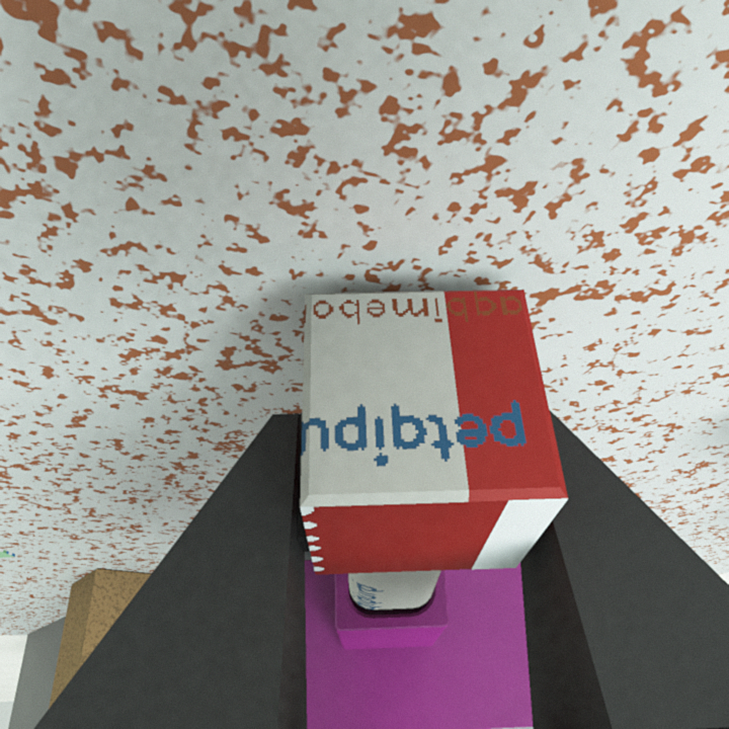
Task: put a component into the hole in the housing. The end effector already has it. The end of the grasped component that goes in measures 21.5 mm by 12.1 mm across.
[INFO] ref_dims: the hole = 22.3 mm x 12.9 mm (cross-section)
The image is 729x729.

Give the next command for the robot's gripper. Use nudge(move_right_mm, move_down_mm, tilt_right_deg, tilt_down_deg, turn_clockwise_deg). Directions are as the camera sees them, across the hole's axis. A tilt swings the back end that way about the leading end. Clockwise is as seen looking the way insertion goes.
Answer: nudge(0.0, -0.4, -1, 3, 0)
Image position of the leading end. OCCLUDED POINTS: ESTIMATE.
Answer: (391, 584)
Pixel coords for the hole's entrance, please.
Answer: (390, 588)
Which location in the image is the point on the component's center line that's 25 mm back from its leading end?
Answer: (395, 557)
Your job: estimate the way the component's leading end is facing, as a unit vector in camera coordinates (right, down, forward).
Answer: [-0.01, 0.54, 0.84]
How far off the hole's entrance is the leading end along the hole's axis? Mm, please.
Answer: Can't tell exactly when looking along the axis: about 0 to 11 mm. A look from the side would help.
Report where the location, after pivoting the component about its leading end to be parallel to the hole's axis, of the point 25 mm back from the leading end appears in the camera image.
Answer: (394, 563)
